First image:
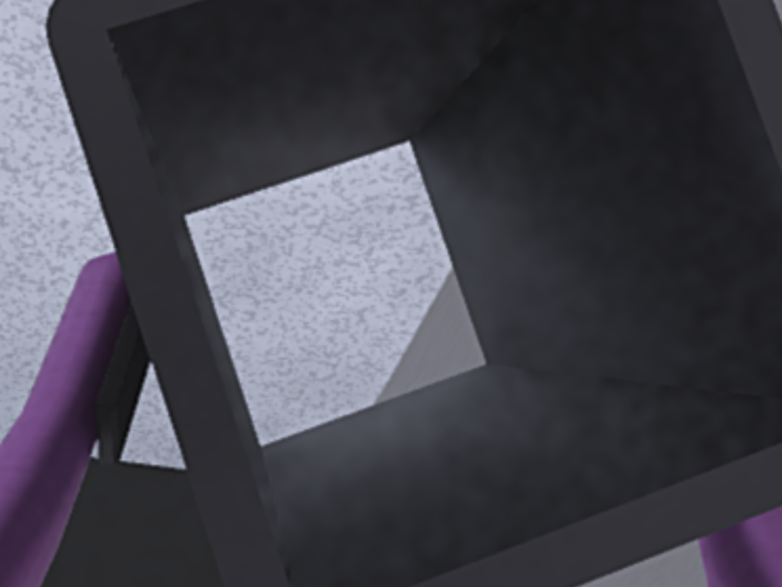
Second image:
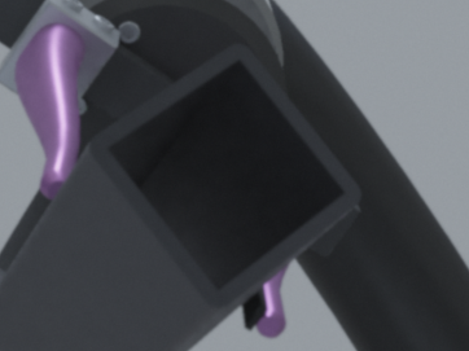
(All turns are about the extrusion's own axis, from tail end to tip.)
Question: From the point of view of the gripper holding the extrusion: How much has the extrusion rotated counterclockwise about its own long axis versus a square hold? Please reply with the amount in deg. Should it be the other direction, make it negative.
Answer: 23

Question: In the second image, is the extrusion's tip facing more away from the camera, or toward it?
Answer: toward

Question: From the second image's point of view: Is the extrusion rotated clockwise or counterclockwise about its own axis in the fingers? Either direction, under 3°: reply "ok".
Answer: clockwise

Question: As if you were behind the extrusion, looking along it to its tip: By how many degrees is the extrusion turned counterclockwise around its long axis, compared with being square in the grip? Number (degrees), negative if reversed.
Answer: 23

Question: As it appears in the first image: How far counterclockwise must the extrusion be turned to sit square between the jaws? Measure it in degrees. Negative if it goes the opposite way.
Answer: -23
